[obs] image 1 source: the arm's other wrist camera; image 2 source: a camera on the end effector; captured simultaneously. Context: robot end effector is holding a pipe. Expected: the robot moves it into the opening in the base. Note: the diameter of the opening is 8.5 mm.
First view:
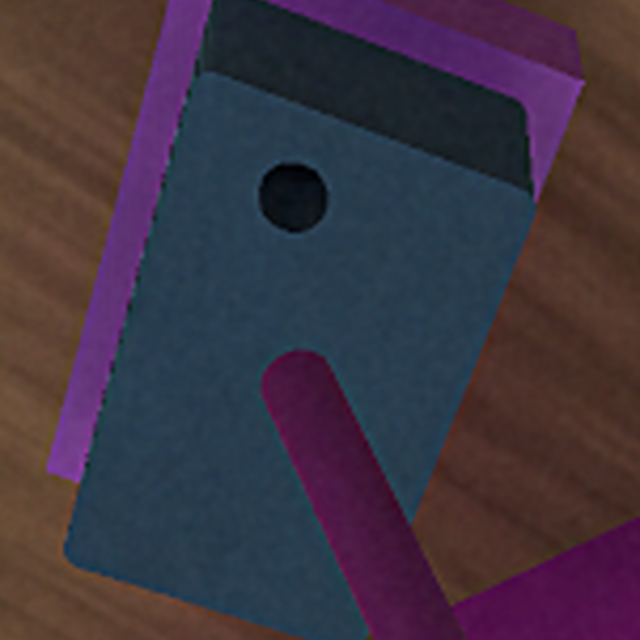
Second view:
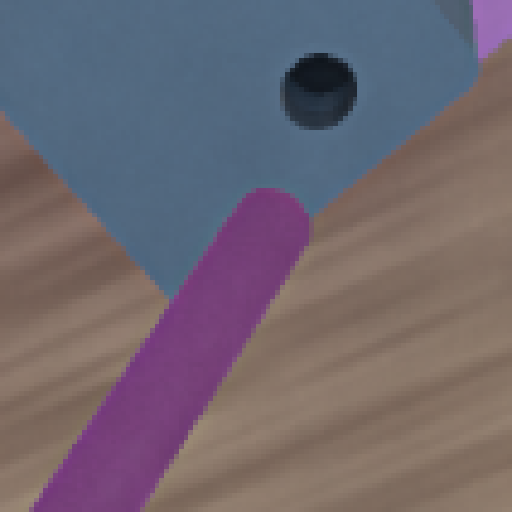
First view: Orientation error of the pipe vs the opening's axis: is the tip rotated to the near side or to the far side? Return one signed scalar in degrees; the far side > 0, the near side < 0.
-5
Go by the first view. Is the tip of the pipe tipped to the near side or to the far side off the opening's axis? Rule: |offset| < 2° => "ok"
near side
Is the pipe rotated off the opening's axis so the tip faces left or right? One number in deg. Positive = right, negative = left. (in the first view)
-19
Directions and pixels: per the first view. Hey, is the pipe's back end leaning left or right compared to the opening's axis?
right
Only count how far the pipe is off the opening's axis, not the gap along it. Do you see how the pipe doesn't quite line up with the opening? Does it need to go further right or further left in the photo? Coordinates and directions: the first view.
It needs to go further left.
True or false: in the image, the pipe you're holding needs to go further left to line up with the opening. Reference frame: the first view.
True
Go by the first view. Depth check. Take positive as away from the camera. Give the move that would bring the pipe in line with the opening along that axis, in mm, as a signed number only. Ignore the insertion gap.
-1.8
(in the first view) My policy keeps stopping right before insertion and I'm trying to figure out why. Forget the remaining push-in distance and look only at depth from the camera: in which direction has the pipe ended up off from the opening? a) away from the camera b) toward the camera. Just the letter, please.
a
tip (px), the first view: (296,383)
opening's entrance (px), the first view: (293,198)
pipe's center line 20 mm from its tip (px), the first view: (350,494)
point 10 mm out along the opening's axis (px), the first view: (289,230)
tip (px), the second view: (271,225)
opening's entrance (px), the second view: (318,92)
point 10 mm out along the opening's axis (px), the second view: (316,116)
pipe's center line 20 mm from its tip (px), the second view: (201,333)
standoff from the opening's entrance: 45.0 mm
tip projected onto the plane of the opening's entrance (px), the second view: (289,102)
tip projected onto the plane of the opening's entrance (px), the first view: (315,216)
